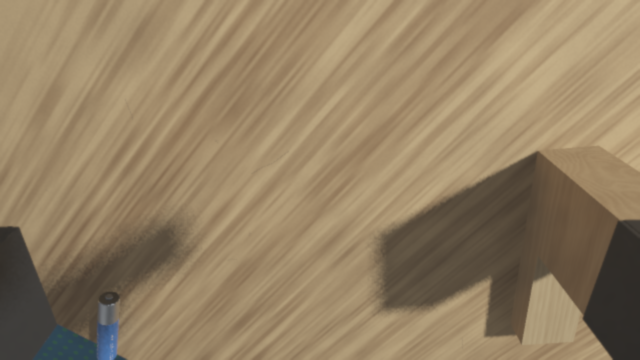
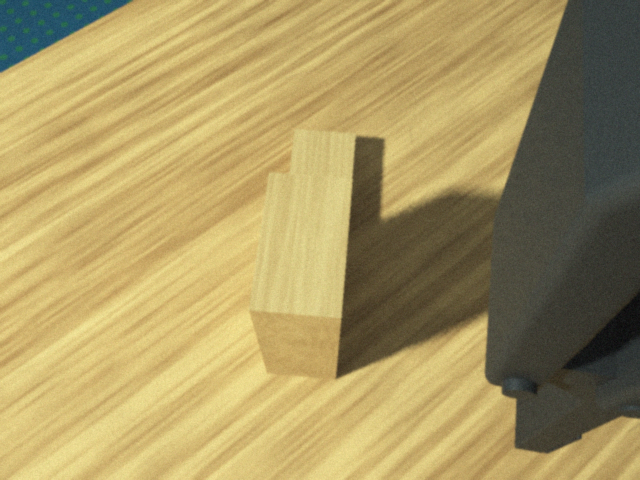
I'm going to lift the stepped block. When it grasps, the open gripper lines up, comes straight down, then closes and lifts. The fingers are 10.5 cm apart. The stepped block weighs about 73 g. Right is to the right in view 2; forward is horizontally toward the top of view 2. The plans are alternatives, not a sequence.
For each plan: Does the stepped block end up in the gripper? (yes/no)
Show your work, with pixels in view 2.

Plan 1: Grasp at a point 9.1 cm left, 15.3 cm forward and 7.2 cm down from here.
Open fingertips: (218, 68) and (470, 100)
Their height above the table: 4.4 cm
Way in: clear.
Between the pads: nothing. They close 2.9 cm short of it.
Answer: no

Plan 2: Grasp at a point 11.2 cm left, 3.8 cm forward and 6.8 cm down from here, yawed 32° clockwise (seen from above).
Open fingertips: (178, 256) and (412, 465)
Their height above the table: 4.7 cm
Way in: clear.
The fingers overlap it by 2.7 cm from their tips.
They meet a corner or a slope.
That's too steep for friction to hold.
Answer: no

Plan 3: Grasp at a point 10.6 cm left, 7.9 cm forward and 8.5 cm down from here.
Open fingertips: (171, 239) and (443, 281)
Their height above the table: 3.0 cm
Way in: clear.
The fingers overlap it by 4.4 cm from their tips.
Width at the pads: 2.7 cm
Once gripped, the pads press on it head-on.
Weight: about 73 g
Center of mass: (308, 264), 0.5 cm horizontally from the middle of where it's gripped
The pads can hold that.
Answer: yes

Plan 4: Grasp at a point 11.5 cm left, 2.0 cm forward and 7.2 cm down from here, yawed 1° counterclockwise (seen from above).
Open fingertips: (118, 389) and (440, 436)
Their height above the table: 4.4 cm
Way in: clear.
Between the pads: nothing. They close 1.1 cm to the side of it.
Answer: no

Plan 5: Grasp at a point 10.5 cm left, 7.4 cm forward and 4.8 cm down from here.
Open fingertips: (151, 205) and (469, 253)
Their height above the table: 6.8 cm
Way in: clear.
The fingers overlap it by 0.7 cm from their tips.
Width at the pads: 2.8 cm
Once gripped, the pads press on it head-on.
Weight: about 73 g
Center of mass: (308, 264), 0.3 cm horizontally from the middle of where it's gripped
The pads can hold that.
Answer: yes

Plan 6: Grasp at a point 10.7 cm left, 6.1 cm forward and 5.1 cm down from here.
Open fingertips: (141, 244) and (463, 292)
Their height above the table: 6.4 cm
Way in: clear.
The fingers overlap it by 1.0 cm from their tips.
Width at the pads: 2.8 cm
Once gripped, the pads press on it head-on.
Weight: about 73 g
Center of mass: (308, 264), 1.6 cm horizontally from the middle of where it's gripped
The pads can hold that.
Answer: yes

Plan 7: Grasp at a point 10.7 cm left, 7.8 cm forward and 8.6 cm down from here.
Open fingertips: (169, 243) and (441, 286)
Their height above the table: 3.0 cm
Way in: clear.
The fingers overlap it by 4.4 cm from their tips.
Width at the pads: 2.7 cm
Once gripped, the pads press on it head-on.
Weight: about 73 g
Center of mass: (308, 264), 0.0 cm horizontally from the middle of where it's gripped
The pads can hold that.
Answer: yes

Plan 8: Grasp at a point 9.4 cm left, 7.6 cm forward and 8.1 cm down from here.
Open fingertips: (200, 243) and (479, 286)
Their height above the table: 3.5 cm
Way in: clear.
The fingers overlap it by 3.9 cm from their tips.
Width at the pads: 2.7 cm
Once gripped, the pads press on it head-on.
Weight: about 73 g
Center of mass: (308, 264), 0.1 cm horizontally from the middle of where it's gripped
The pads can hold that.
Answer: yes
